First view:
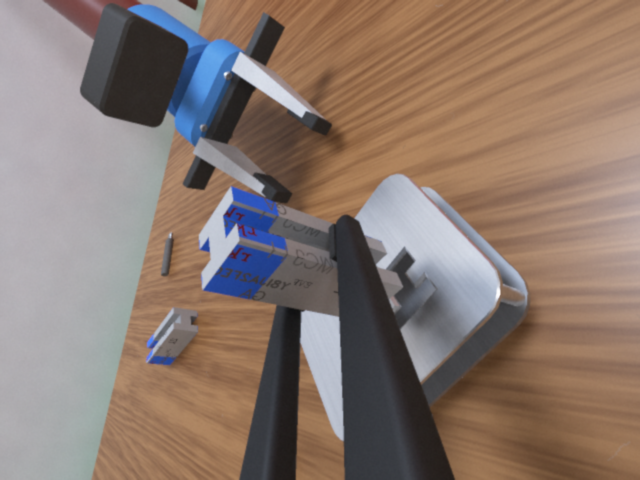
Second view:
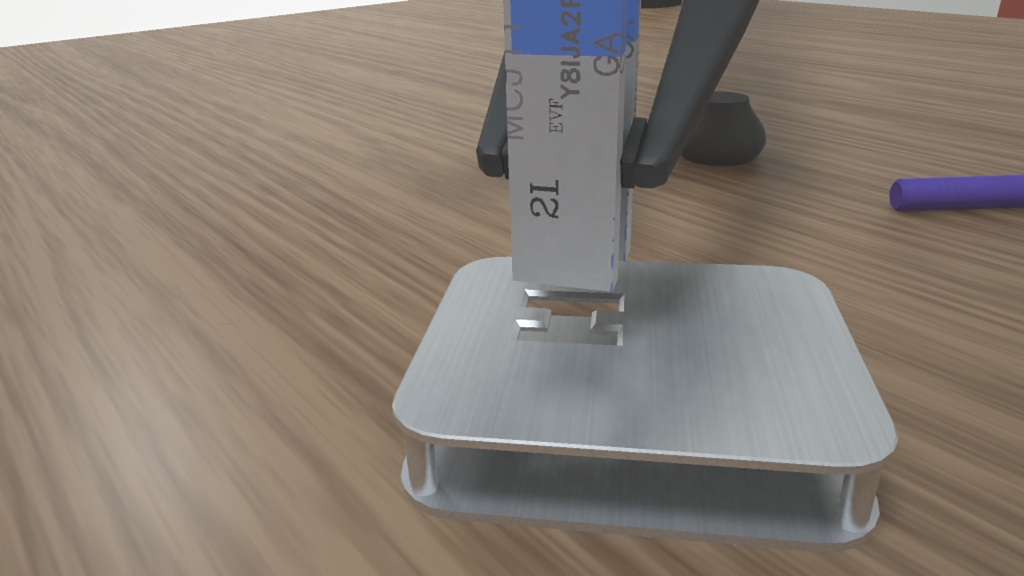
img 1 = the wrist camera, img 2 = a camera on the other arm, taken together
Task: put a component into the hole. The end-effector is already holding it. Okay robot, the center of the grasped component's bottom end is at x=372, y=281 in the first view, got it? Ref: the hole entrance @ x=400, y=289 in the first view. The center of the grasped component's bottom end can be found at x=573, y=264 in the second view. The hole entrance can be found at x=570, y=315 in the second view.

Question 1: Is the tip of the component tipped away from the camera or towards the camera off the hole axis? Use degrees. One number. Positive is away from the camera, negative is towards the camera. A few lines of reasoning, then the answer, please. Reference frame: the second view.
Tip at x=573, y=264
30 mm back along its center line: x=574, y=113
If it were straight, that would be at x=574, y=113
The difference has a component of 0.0 px away from the camera
At about 1.39 px/mm, that's 0.0 / 1.39 = 0.0 mm
Its tail end leans asin(0.0 / 30) = 0° that way
Final answer: 0
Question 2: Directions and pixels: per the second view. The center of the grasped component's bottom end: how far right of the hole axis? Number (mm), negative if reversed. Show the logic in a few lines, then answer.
Tip at x=573, y=264, hole at x=570, y=315
Gap along the axis ≈ 12.2 mm
Pushed straight in, it lands at x=573, y=318
Its miss has a component of 2.9 px right
Scale that way ≈ 4.87 px/mm
Offset = 2.9 / 4.87 = 0.6 mm
Final answer: 0.6
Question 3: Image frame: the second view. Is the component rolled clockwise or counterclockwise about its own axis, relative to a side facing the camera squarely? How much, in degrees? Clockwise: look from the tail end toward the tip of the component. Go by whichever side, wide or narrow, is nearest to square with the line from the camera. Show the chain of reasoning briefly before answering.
Across its tip, its midline runs from x=526, y=260 to x=621, y=269
Square to the camera, that would run from x=525, y=264 to x=622, y=265
So it's rolled about 13° clockwise
Final answer: clockwise, 13 deg
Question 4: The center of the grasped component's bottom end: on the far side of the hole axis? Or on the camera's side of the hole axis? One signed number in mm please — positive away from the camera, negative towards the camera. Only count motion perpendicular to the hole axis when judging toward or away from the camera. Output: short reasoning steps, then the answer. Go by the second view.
The second view: tip at x=573, y=264, hole at x=570, y=315
The first view: tip at x=372, y=281, hole at x=400, y=289
Let g be the gap along the axis, d the offset away from the second view's camera, and s the offset to the right in the second view
s ≈ 0.6 mm
In the second view it looks 10.0 mm out along the axis: 0.87 g + 0.49 d = 10.0
In the first view it looks 9.3 mm out along the axis: 0.68 g - 0.65 d + 0.35 s = 9.3
Solving: g = 12.2 mm, d = -1.2 mm
Final answer: -1.2
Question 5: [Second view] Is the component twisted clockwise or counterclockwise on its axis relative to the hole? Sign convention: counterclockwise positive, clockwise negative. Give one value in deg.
-9
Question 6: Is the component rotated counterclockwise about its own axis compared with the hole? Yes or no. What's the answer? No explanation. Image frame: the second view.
no
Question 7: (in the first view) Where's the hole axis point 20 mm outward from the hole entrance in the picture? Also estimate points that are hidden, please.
x=358, y=277
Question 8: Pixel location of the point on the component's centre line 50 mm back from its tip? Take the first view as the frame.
x=236, y=242
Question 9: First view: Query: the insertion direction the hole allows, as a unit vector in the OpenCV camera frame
[0.78, 0.25, 0.57]
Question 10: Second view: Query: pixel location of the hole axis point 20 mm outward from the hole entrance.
x=570, y=225
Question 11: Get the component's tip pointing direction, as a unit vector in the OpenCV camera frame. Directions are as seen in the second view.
[0.03, 0.89, 0.45]
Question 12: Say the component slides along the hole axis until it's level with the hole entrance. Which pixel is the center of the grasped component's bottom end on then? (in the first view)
x=397, y=287
